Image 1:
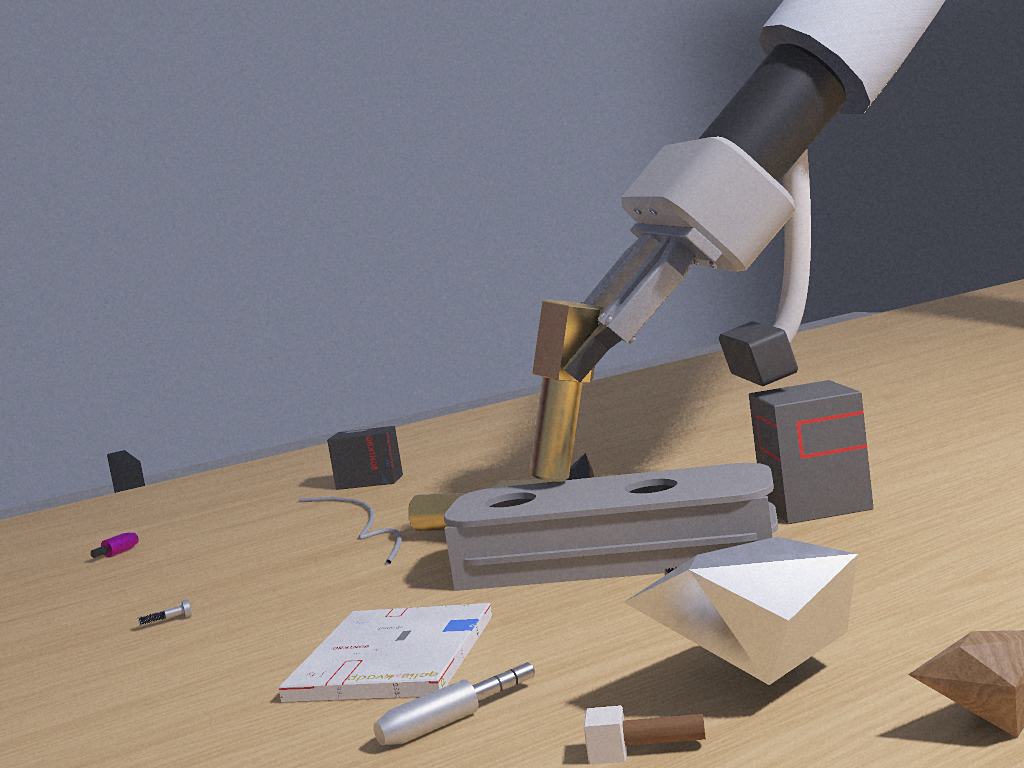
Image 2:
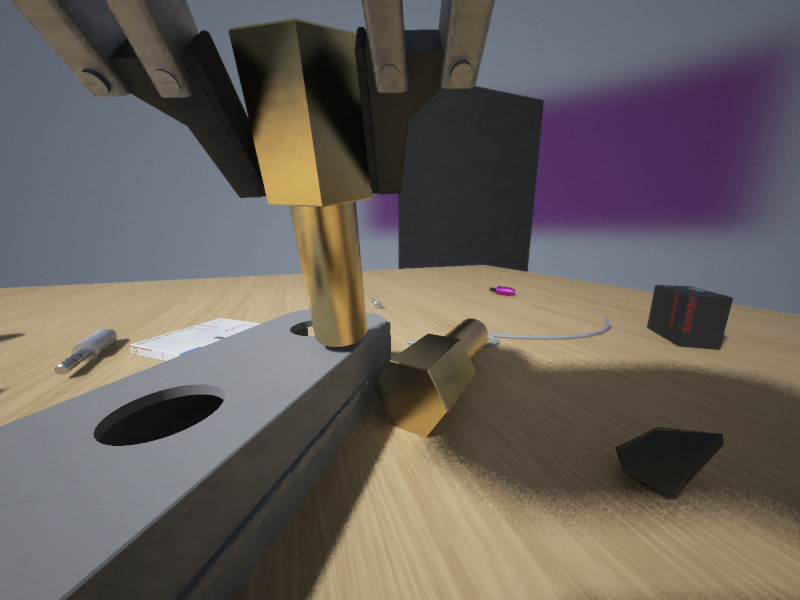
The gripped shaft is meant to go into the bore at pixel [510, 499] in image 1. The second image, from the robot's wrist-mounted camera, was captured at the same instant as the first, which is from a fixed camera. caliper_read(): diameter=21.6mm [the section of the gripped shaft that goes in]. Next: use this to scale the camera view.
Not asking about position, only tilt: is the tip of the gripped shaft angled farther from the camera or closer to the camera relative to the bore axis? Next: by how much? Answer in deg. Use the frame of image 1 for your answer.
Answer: Closer, 1°

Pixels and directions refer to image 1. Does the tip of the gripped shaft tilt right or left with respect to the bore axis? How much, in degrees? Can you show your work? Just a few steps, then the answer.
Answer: Tip at [548, 477]
50 mm back along its center line: [561, 386]
If it were straight, that would be at [535, 386]
The difference has a component of 26.0 px right
At about 1.88 px/mm, that's 26.0 / 1.88 = 13.8 mm
Its back end leans asin(13.8 / 50) = 16° that way, so its tip points left
Final answer: Left, 16°

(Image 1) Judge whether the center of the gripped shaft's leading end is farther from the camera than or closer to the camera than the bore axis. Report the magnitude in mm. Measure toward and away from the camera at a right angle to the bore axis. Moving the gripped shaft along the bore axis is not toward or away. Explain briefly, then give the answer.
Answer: Image 1: tip at [548, 477], bore at [510, 499]
Image 2: tip at [341, 334], bore at [318, 326]
Let g be the gap along the axis, d the offset away from image 1's camera, and s the offset to the right in image 1
s ≈ 21.8 mm
In image 1 it looks 8.7 mm out along the axis: 0.97 g + 0.25 d = 8.7
In image 2 it looks 9.2 mm across the axis (right is positive): 0.93 d - 0.37 s = 9.2
Solving: g = 4.2 mm, d = 18.6 mm
Final answer: Farther, 18.6 mm

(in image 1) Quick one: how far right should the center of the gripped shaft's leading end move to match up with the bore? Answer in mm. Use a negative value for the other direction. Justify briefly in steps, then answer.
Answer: Tip at [548, 477], bore at [510, 499]
Gap along the axis ≈ 4.3 mm
Pushed straight in, it lands at [549, 485]
Its miss has a component of 40.9 px right
Scale that way ≈ 1.88 px/mm
Offset = 40.9 / 1.88 = 21.8 mm
Final answer: -21.8
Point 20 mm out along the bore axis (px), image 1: [505, 462]
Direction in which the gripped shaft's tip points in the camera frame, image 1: [-0.13, 0.98, 0.13]
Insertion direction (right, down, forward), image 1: [0.15, 0.98, 0.15]
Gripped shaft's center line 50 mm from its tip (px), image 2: [324, 213]
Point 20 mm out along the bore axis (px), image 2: [315, 287]
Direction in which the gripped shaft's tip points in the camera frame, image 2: [0.02, 0.87, 0.48]
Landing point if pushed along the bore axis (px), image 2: [342, 344]
